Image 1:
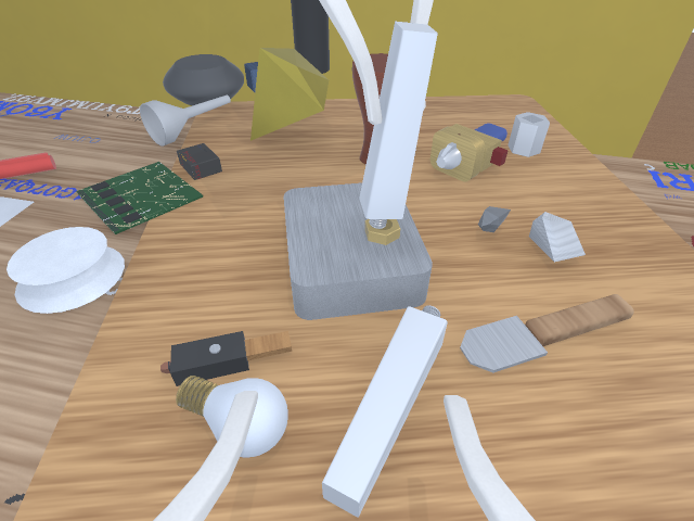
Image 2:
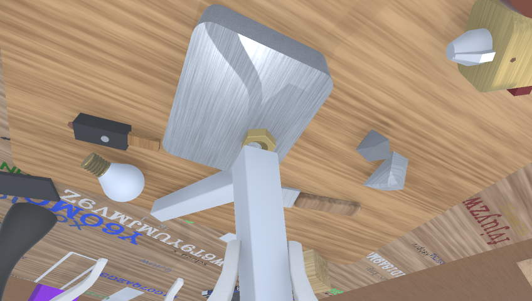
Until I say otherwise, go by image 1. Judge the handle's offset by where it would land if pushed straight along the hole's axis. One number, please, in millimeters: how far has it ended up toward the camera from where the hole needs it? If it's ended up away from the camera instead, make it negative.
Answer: +1.2 mm
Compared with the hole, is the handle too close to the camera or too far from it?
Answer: Too close
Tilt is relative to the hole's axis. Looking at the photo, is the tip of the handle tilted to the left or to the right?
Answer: To the left.
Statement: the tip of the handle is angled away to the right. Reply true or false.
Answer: false
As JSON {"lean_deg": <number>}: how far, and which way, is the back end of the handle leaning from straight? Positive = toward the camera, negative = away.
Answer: {"lean_deg": -2}
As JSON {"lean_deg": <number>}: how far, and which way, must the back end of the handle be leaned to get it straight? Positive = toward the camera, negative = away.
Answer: {"lean_deg": 2}
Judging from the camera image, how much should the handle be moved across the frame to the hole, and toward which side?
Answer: 2.9 mm toward the right
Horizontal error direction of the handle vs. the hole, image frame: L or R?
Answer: L
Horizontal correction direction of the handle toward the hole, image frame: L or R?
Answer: R
